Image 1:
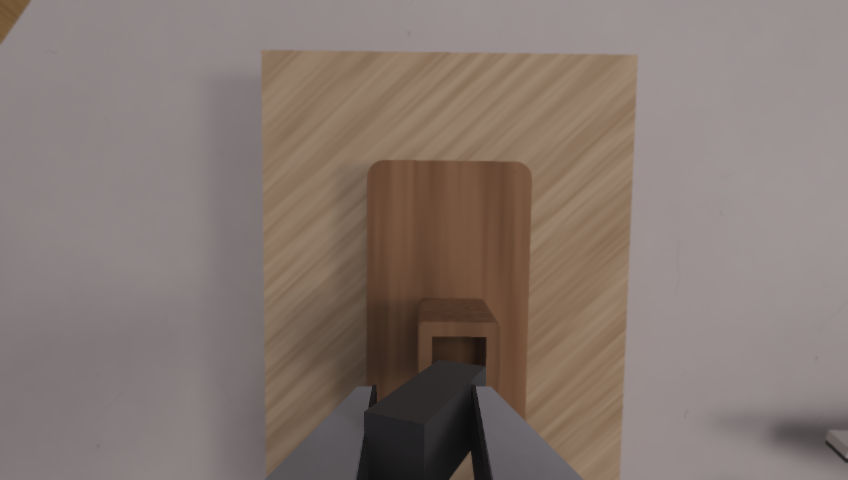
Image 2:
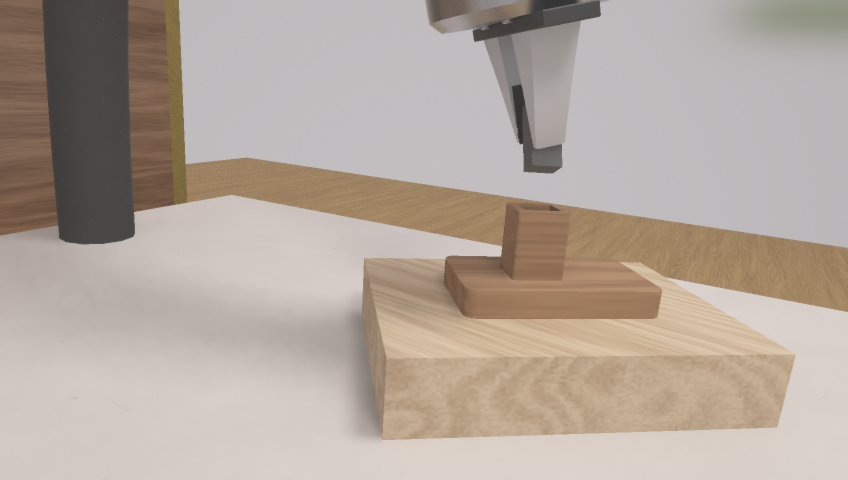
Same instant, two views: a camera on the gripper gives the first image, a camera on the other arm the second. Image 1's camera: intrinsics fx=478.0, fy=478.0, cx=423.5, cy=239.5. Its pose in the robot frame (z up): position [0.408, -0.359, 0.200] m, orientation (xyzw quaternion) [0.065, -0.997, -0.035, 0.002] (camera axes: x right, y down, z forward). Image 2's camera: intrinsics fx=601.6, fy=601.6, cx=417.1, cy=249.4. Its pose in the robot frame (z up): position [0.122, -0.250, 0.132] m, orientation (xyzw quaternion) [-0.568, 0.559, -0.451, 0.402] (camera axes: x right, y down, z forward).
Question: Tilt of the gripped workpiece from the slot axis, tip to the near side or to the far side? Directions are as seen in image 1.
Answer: Far side
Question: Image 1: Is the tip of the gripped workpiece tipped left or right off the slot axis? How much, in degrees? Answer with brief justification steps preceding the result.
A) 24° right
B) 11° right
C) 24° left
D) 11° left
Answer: Tip at [461, 394]
30 mm back along its center line: [398, 456]
If it were straight, that would be at [476, 468]
The difference has a component of 75.2 px left
At about 6.17 px/mm, that's 75.2 / 6.17 = 12.2 mm
Its rear end leans asin(12.2 / 30) = 24° that way, so its tip points right
=> A
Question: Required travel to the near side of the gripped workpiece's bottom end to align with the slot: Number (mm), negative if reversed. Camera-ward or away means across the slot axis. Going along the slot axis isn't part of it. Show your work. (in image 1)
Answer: Image 1: tip at [461, 394], slot at [458, 369]
Image 2: tip at [542, 169], slot at [538, 207]
Let g be the gap along the axis, d the offset away from image 1's camera, and s the offset to the right in image 1
s ≈ -0.6 mm
In image 1 it looks 5.4 mm out along the axis: 0.34 g + 0.94 d + 0.01 s = 5.4
In image 2 it looks 17.3 mm out along the axis: 0.98 g - 0.1 d - 0.15 s = 17.3
Solving: g = 17.5 mm, d = -0.6 mm
=> -0.6
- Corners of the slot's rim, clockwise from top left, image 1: [432, 336], [486, 336], [485, 402], [431, 401]
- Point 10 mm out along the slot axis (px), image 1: [461, 383]
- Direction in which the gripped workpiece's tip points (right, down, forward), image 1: [0.42, -0.05, 0.91]
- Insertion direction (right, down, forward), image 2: [-0.06, 0.96, 0.27]
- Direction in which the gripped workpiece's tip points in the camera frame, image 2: [-0.01, 0.99, -0.16]
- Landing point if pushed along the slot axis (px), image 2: [538, 207]
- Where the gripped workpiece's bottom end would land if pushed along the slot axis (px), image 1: [456, 367]
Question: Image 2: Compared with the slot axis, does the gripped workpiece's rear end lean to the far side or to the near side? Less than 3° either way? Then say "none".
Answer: Far side
